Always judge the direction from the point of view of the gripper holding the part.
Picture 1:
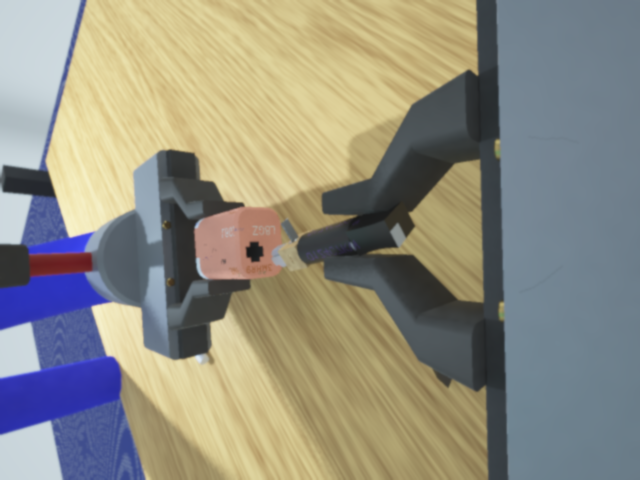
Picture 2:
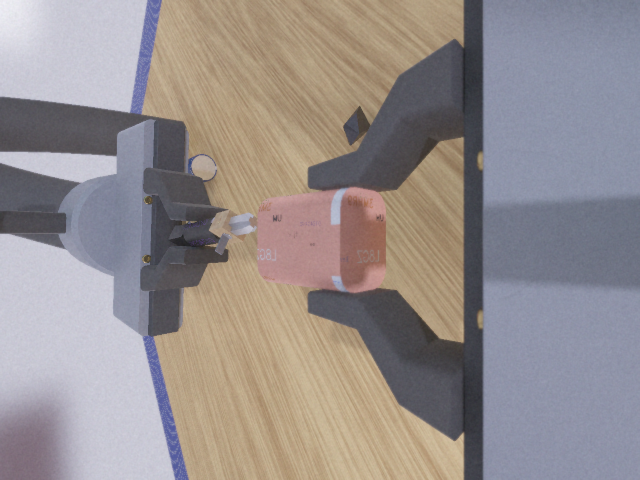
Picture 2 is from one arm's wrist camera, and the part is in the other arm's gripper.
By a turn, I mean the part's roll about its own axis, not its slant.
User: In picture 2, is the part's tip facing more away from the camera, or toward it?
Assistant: Toward

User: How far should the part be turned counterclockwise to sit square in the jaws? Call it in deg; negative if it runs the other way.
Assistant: -30
